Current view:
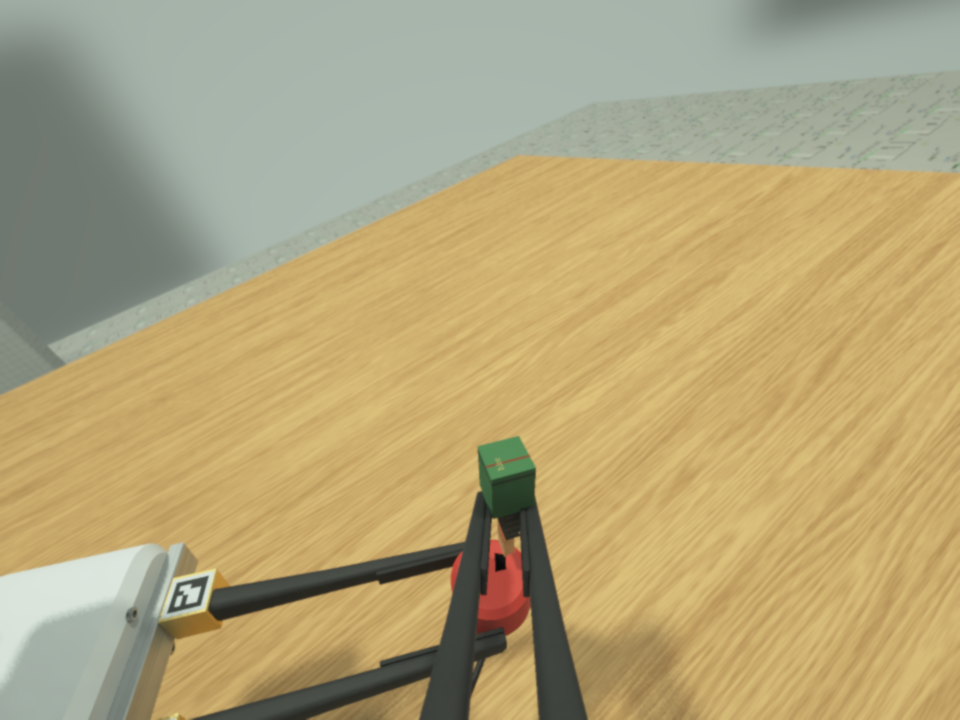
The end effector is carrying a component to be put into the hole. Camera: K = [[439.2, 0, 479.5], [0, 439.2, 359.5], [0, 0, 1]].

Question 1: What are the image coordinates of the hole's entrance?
[500, 562]

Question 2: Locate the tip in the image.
[506, 547]

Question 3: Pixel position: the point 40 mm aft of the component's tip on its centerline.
[506, 474]

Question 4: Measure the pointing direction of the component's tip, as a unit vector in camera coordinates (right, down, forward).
[0.04, 0.82, 0.57]

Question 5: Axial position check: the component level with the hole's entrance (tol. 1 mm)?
no

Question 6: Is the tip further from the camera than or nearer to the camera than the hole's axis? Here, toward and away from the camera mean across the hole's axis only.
further

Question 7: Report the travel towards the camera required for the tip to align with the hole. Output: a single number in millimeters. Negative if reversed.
+1

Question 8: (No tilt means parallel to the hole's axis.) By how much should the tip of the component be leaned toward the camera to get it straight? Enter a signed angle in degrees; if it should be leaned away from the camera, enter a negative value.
-2°

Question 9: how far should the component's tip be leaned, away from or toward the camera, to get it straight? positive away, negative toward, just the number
+2°

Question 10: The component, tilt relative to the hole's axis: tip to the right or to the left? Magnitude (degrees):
left, 1°

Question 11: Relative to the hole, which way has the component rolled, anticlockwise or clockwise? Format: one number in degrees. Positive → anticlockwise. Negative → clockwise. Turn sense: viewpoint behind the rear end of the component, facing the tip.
+18

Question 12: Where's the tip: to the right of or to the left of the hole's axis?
right

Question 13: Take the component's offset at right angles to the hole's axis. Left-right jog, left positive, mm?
3 mm
